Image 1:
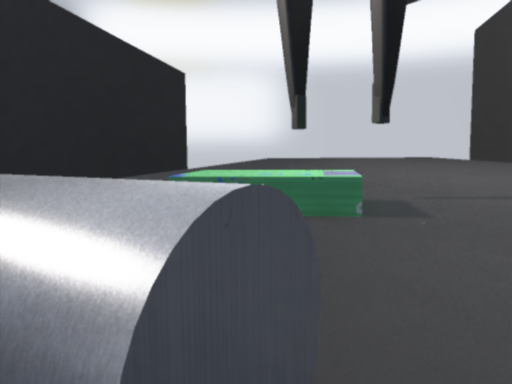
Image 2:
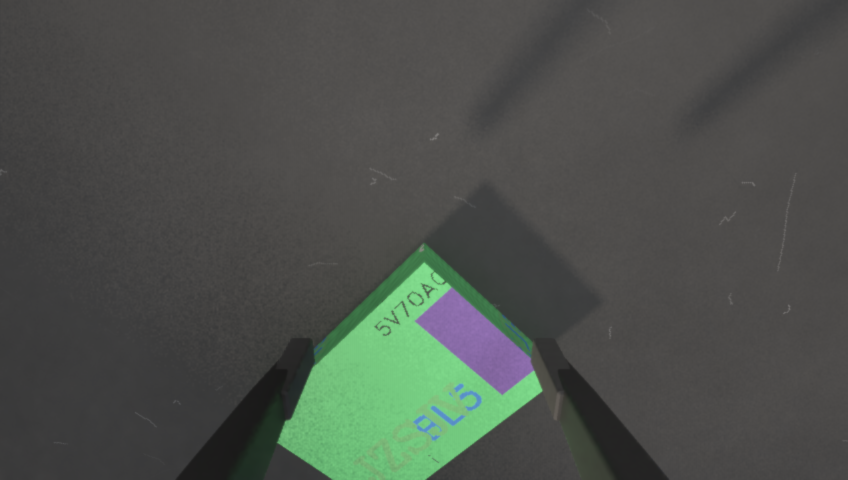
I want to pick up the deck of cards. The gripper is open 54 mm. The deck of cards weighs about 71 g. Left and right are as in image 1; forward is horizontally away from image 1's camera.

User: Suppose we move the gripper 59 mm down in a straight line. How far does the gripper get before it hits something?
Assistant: About 41 mm
